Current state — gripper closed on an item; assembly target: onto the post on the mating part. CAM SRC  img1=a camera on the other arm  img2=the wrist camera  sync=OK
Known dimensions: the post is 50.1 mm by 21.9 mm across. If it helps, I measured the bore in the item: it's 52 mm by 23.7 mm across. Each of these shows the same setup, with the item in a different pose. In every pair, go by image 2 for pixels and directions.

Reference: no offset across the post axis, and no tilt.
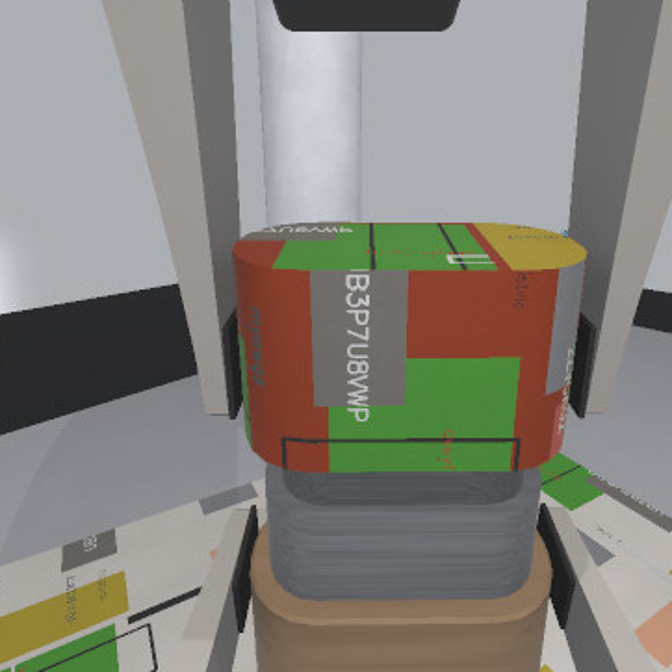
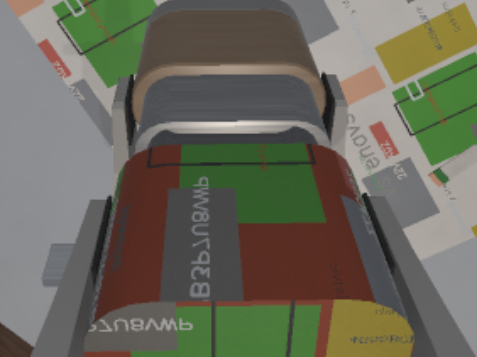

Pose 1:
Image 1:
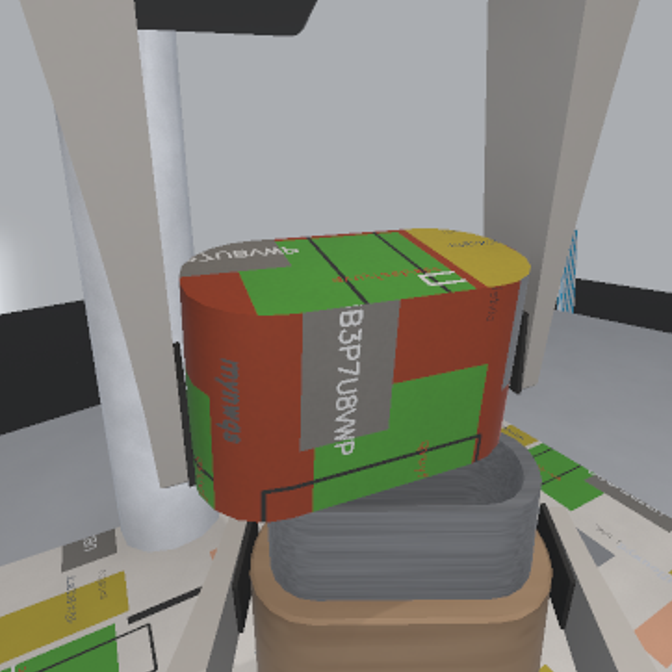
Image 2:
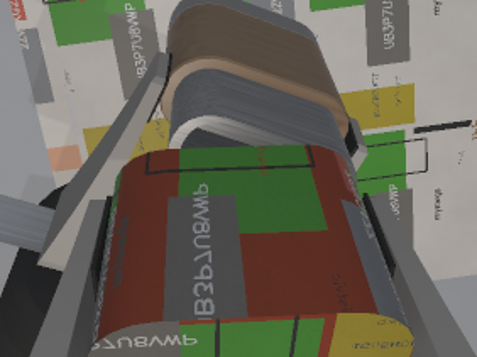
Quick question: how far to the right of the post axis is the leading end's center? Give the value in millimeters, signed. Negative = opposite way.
-7.9
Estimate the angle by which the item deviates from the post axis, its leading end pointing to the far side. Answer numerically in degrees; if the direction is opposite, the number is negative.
-5
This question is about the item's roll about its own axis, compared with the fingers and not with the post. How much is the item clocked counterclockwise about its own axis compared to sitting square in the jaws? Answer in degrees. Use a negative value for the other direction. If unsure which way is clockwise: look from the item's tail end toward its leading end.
0
